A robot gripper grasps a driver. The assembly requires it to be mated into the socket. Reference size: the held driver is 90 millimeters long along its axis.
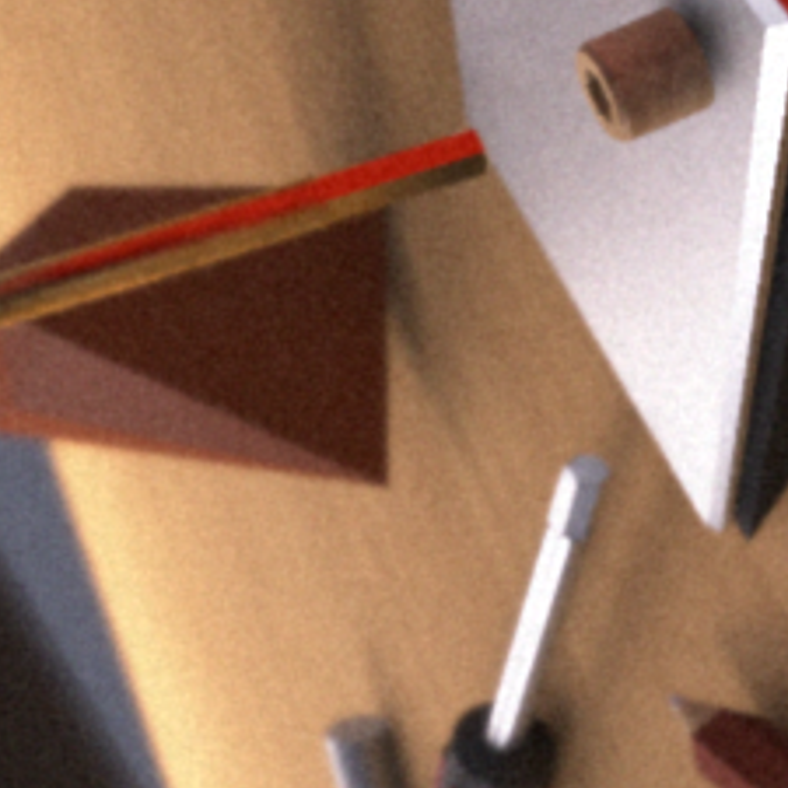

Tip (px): (478, 150)
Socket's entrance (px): (597, 95)
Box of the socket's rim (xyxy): [585, 69, 610, 121]
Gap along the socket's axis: 7.1 mm
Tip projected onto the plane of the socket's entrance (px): (597, 99)

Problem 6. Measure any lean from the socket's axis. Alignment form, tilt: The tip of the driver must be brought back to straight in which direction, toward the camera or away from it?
The tip must be brought back 11° toward the camera.

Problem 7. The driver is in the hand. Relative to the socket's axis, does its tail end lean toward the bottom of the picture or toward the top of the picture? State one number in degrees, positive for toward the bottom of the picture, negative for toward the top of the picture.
-6

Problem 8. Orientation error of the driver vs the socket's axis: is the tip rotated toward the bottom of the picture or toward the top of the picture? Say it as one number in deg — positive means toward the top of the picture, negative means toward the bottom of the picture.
-6

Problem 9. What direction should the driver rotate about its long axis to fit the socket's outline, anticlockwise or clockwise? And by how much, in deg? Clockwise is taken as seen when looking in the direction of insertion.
Unclear from this view: probably between 30 degrees clockwise and 1 degree anticlockwise. I'd look again from closer, or from another side.
